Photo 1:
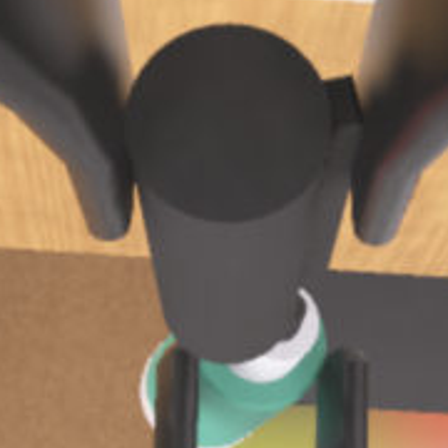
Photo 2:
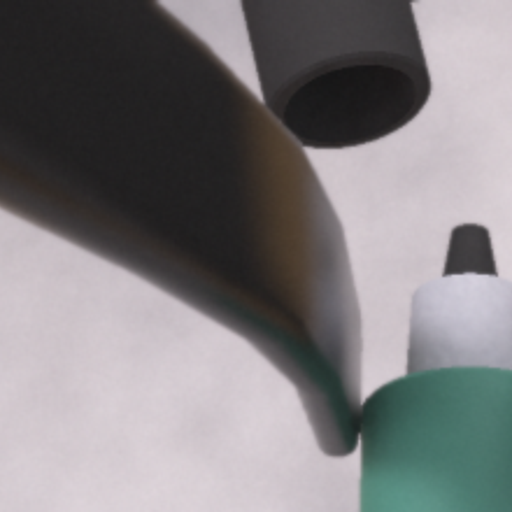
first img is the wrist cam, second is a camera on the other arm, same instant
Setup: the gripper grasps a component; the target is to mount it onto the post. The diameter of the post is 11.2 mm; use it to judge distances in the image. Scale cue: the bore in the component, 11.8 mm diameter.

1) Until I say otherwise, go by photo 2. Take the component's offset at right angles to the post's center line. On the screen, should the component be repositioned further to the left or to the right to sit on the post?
It should be repositioned further to the right.

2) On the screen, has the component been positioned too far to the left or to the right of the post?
It has been positioned too far to the left.

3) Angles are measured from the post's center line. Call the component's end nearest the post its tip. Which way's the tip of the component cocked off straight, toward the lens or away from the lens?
Away

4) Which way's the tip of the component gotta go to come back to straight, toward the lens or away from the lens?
Toward

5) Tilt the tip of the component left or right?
Left
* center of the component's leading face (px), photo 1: (228, 298)
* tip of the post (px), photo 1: (294, 306)
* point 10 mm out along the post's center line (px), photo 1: (319, 282)
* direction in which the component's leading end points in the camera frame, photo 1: [0.00, 0.15, 0.99]
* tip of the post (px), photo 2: (470, 232)
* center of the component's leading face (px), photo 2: (350, 105)
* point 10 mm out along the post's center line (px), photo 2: (470, 130)
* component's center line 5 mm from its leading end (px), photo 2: (338, 54)
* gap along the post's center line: 11 mm
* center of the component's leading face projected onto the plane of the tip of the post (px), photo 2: (348, 216)
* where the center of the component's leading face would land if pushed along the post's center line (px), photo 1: (206, 323)

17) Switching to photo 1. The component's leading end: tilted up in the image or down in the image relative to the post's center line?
up

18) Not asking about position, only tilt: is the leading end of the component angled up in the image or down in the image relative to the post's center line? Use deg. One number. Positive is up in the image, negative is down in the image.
3
